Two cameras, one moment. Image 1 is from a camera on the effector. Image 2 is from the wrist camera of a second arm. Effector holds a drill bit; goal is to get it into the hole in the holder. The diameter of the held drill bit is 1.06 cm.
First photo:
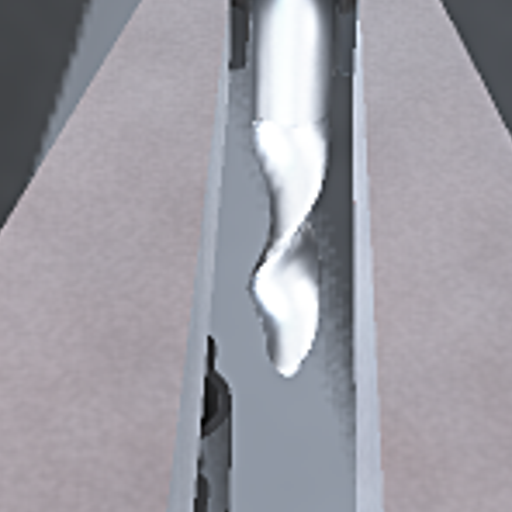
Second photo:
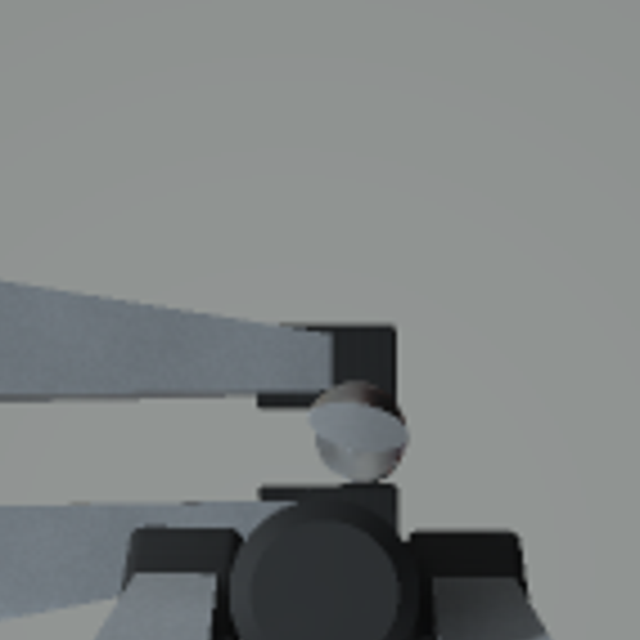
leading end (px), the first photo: (283, 349)
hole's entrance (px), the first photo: (177, 400)
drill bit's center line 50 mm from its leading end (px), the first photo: (292, 61)
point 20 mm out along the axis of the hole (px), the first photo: (175, 299)
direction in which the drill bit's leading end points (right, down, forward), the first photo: [-0.02, 0.87, 0.49]
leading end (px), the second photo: (358, 427)
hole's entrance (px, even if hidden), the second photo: (324, 576)
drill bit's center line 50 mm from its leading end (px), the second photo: (363, 442)
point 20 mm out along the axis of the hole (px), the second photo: (324, 569)
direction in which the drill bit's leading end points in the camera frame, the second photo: [-0.05, 0.03, -1.00]
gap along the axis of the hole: 7.2 mm
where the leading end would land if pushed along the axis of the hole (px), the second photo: (359, 424)
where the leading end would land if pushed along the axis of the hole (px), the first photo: (282, 384)
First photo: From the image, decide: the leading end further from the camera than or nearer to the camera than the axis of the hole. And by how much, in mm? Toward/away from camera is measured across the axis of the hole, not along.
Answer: further, 3.0 mm
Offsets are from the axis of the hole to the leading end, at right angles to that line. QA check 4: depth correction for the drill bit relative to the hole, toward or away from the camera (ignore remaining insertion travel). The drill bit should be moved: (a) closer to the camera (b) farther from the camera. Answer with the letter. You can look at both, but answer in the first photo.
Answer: a
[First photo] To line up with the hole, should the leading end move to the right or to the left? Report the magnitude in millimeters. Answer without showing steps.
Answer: left, 15.2 mm
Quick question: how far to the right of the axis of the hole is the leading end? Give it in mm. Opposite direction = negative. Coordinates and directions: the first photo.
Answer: 15.2
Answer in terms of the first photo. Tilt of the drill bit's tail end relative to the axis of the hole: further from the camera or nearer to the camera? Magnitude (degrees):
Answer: further, 1.7 degrees
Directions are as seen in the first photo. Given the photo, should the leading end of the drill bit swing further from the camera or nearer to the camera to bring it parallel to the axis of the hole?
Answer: further
